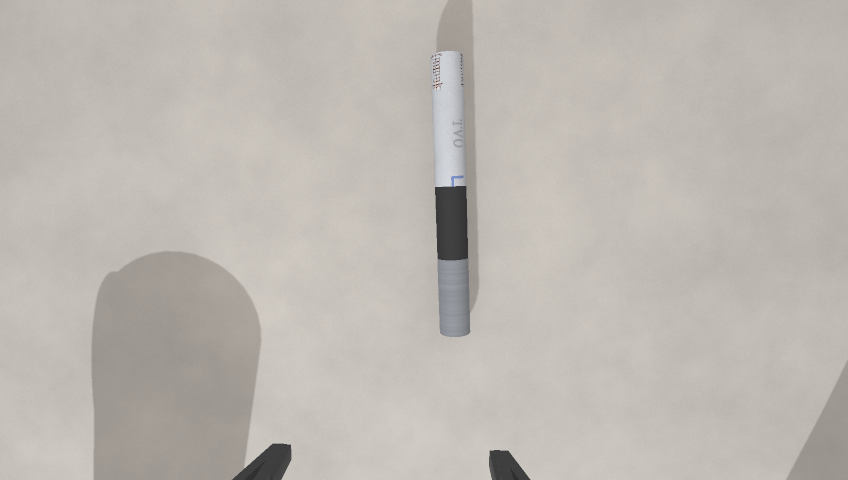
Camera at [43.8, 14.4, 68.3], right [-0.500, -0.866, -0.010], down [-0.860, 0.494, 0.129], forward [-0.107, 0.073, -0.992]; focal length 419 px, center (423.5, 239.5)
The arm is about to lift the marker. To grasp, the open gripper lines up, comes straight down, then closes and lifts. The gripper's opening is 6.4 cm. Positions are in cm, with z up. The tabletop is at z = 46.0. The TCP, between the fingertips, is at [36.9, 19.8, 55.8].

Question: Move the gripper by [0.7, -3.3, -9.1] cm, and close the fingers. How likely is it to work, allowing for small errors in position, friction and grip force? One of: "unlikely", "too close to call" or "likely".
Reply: likely

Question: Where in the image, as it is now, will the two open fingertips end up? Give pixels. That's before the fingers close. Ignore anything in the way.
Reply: [391, 304] and [512, 307]
